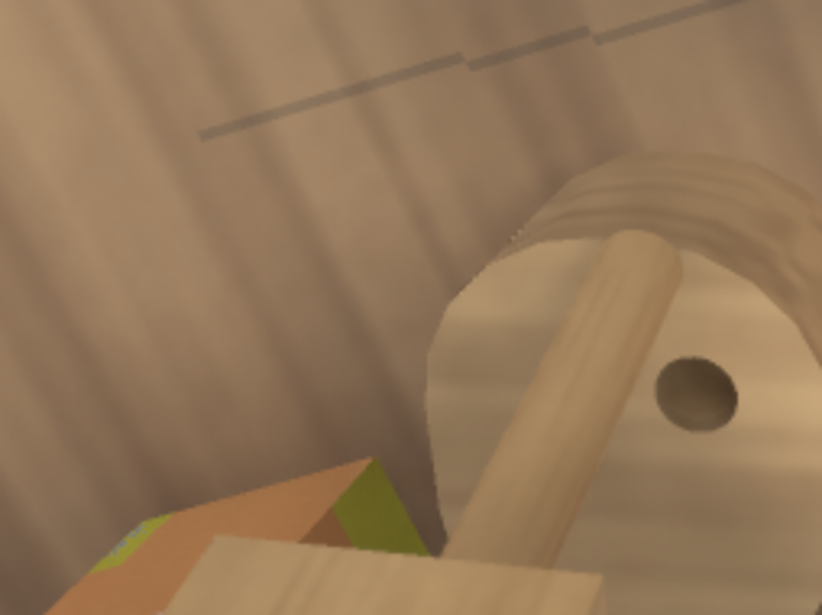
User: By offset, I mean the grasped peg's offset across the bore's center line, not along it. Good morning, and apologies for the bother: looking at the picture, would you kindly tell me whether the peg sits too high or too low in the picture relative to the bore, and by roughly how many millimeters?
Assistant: Too high, by 9.0 mm
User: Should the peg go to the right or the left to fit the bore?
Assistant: It should go to the right.
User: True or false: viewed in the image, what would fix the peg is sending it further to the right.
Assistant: True
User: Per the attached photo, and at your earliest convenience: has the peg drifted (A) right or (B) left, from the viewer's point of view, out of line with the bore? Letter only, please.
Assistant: B
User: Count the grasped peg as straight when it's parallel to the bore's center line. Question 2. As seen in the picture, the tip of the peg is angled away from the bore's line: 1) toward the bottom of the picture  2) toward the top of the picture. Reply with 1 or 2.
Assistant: 2
